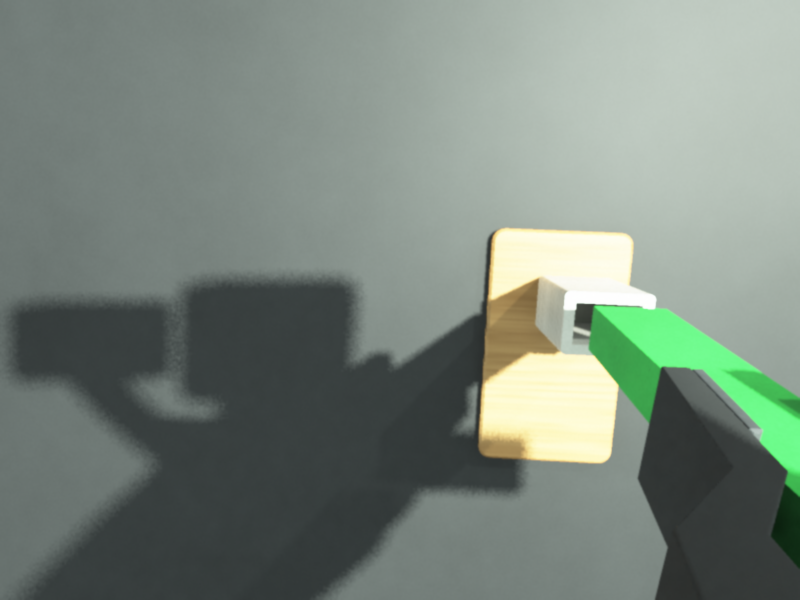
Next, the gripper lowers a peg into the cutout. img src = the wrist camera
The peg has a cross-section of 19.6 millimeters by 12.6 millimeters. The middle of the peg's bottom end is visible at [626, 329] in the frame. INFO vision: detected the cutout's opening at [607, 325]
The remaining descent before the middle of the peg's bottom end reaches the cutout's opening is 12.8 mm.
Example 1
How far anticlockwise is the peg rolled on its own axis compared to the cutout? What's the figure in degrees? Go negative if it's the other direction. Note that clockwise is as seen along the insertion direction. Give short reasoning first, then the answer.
Across its leading end, its midline runs from [623, 350] to [630, 307]
Matched to the cutout, that would run from [623, 350] to [630, 307]
So it's rolled about 0°
=> 0
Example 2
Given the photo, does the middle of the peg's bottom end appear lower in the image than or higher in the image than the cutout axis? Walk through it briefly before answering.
Leading end at [626, 329], cutout at [607, 325]
Gap along the axis ≈ 12.8 mm
Pushed straight in, it lands at [611, 320]
Its miss has a component of 5.3 px toward the top of the picture
Scale that way ≈ 3.29 px/mm
Offset = 5.3 / 3.29 = 1.6 mm
=> Higher
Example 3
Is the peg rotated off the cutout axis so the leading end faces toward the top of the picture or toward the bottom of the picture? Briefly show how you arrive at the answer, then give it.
Leading end at [626, 329]
20 mm back along its center line: [655, 355]
If it were straight, that would be at [656, 347]
The difference has a component of 7.8 px toward the bottom of the picture
At about 4.03 px/mm, that's 7.8 / 4.03 = 1.9 mm
Its back end leans asin(1.9 / 20) = 5° that way, so its leading end points toward the top of the picture
=> Up
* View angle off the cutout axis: 22 degrees
